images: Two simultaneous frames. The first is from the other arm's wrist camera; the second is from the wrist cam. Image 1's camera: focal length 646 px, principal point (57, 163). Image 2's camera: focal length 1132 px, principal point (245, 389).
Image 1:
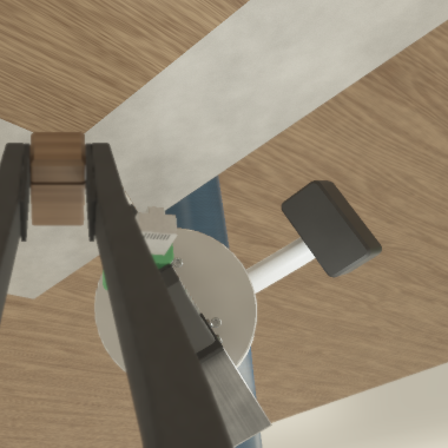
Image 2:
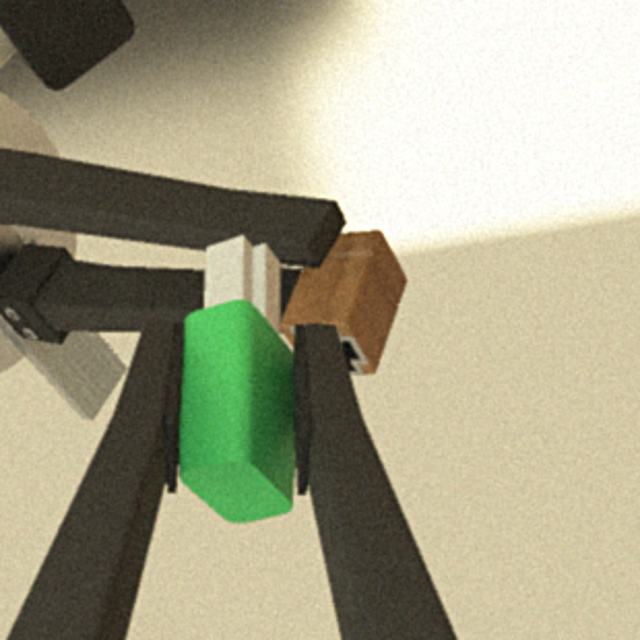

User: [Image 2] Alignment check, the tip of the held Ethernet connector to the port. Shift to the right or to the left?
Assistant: right
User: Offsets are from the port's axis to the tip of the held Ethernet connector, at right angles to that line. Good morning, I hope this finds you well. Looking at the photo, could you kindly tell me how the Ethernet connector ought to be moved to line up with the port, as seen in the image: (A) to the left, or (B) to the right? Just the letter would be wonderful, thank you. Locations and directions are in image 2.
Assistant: B
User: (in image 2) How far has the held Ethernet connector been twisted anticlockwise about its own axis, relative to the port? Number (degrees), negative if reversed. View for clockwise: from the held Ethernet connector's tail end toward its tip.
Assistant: 0
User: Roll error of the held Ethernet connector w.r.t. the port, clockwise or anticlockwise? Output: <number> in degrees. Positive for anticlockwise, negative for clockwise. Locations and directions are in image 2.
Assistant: 0
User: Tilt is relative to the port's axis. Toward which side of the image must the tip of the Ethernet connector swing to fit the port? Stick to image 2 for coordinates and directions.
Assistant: Right
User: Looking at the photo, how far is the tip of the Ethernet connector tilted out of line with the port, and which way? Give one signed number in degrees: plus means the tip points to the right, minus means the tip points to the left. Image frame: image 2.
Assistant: -18°
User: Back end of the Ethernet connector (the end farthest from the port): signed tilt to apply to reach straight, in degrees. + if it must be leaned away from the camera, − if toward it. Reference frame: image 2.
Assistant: 5°
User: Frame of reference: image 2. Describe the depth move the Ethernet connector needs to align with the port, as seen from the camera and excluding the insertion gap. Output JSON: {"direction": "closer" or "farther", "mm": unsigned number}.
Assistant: {"direction": "farther", "mm": 22}
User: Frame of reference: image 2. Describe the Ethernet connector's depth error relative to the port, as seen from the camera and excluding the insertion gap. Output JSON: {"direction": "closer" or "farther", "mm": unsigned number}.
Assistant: {"direction": "closer", "mm": 22}
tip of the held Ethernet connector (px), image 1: (157, 223)
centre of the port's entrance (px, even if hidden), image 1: (57, 208)
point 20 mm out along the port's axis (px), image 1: (57, 254)
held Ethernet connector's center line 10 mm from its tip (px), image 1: (149, 237)
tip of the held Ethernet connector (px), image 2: (242, 261)
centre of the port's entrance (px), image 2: (327, 351)
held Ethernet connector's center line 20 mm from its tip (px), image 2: (240, 362)
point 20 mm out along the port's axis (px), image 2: (293, 441)
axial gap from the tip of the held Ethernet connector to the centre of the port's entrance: 5 mm
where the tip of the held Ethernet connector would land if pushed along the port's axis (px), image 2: (252, 238)
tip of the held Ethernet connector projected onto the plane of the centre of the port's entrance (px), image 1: (159, 210)
